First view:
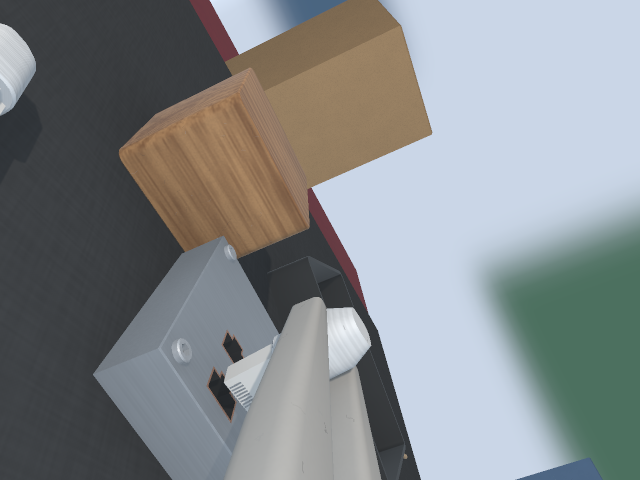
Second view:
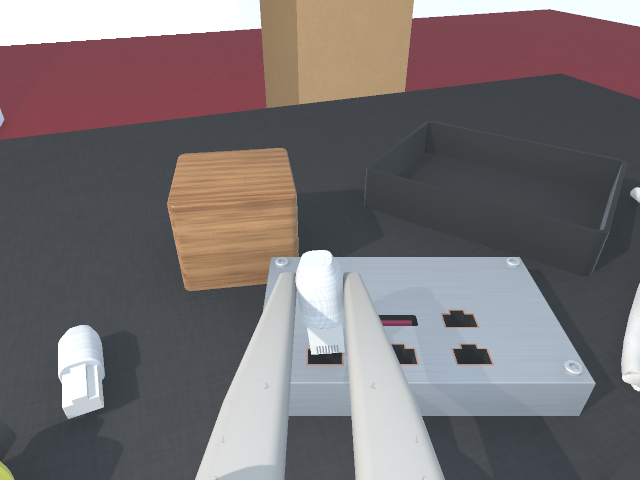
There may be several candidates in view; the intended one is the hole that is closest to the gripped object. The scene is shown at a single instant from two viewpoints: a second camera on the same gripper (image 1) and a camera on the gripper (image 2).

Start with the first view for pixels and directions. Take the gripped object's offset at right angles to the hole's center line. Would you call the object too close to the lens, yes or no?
No

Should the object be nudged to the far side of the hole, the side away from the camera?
No

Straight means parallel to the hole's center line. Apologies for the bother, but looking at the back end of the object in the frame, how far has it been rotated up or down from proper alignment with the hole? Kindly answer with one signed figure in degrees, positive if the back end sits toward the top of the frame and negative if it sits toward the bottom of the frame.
+6°
